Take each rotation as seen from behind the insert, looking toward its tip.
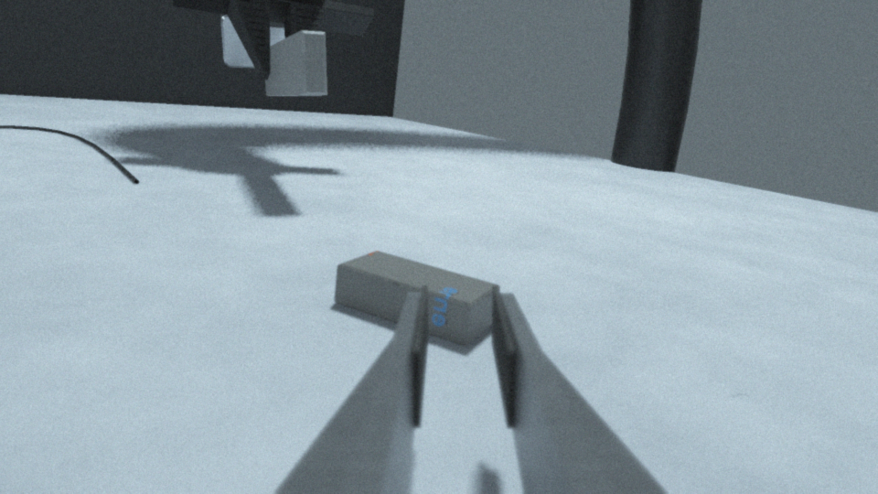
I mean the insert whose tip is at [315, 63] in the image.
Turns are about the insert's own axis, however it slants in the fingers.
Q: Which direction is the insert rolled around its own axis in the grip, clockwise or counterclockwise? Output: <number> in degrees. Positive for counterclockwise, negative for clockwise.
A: -5
